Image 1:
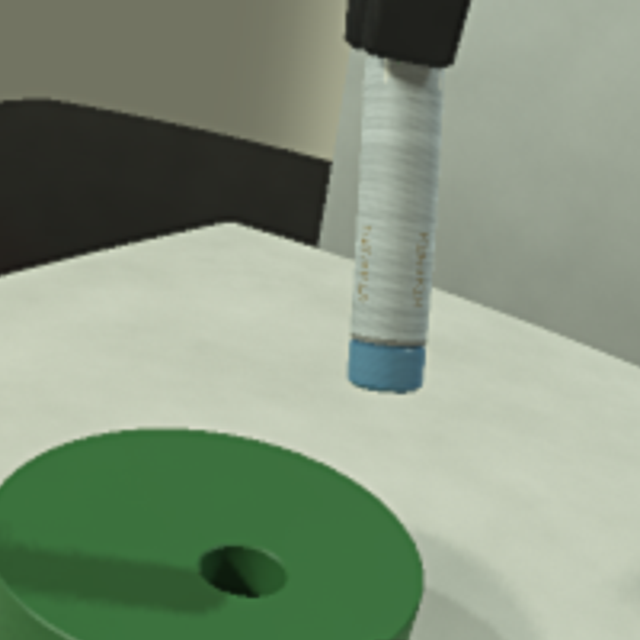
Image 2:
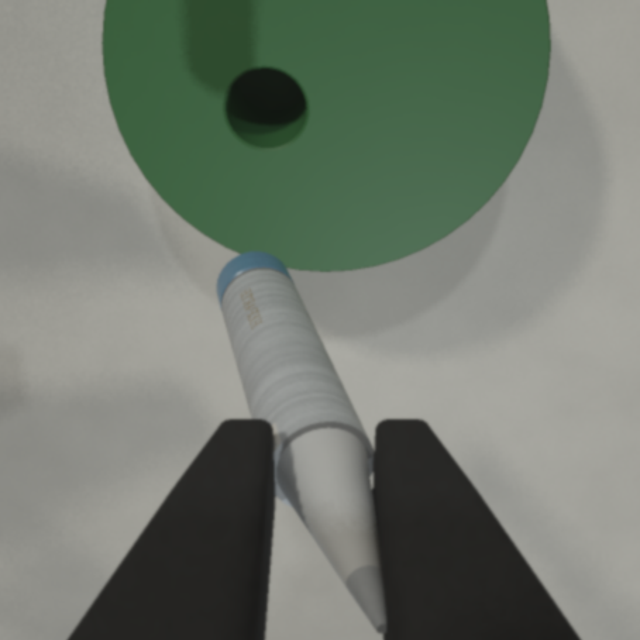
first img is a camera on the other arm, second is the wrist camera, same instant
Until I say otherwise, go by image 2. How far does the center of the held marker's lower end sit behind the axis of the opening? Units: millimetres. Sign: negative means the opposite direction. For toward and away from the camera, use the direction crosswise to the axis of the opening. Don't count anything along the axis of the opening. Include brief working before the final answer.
Image 2: leading end at [253, 284], opening at [266, 109]
Image 1: leading end at [384, 386], opening at [243, 569]
Let g be the gap along the axis, d the offset away from image 2's camera, and s the offset to the right in image 2
s ≈ 3.1 mm
In image 2 it looks 31.4 mm out along the axis: 0.31 g + 0.95 d - 0.02 s = 31.4
In image 1 it looks 36.8 mm out along the axis: 0.83 g - 0.03 d + 0.56 s = 36.8
Solving: g = 42.9 mm, d = 19.1 mm
Final answer: 19.1
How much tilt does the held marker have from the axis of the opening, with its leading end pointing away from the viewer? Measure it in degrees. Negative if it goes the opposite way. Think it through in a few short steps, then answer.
Leading end at [253, 284]
50 mm back along its center line: [309, 432]
If it were straight, that would be at [227, 461]
The difference has a component of 33.8 px toward the viewer
At about 5.67 px/mm, that's 33.8 / 5.67 = 6.0 mm
Its rear end leans asin(6.0 / 50) = 7° that way, so its leading end points away from the viewer
Final answer: 7
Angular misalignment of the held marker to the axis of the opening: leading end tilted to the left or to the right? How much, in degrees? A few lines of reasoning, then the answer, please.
Leading end at [253, 284]
50 mm back along its center line: [309, 432]
If it were straight, that would be at [227, 461]
The difference has a component of 75.4 px to the right
At about 7.32 px/mm, that's 75.4 / 7.32 = 10.3 mm
Its rear end leans asin(10.3 / 50) = 12° that way, so its leading end points to the left
Final answer: 12° left
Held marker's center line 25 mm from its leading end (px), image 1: [395, 248]
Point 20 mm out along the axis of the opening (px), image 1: [259, 482]
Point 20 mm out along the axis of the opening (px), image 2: [260, 141]
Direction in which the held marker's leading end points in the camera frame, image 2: [-0.22, -0.46, 0.86]
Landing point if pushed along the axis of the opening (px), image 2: [266, 193]
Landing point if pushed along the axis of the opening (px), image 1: [337, 581]
